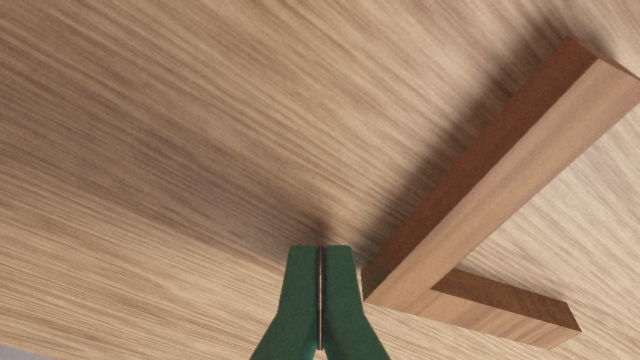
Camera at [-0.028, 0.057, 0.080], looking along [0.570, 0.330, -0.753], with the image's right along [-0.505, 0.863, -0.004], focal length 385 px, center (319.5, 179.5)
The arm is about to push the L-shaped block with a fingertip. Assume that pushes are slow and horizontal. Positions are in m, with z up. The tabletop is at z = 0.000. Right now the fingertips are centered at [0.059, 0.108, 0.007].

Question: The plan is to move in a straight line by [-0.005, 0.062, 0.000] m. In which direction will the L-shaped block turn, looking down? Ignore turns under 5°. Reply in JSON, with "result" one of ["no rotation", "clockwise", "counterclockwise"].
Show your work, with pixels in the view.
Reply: The push goes from [320, 268] to [475, 314].
In the view, it goes mostly right.
The center of mass is at [477, 255].
The push's line passes below the center of mass.
Pushing right, below the center of mass, turns it counterclockwise.
Answer: {"result": "counterclockwise"}
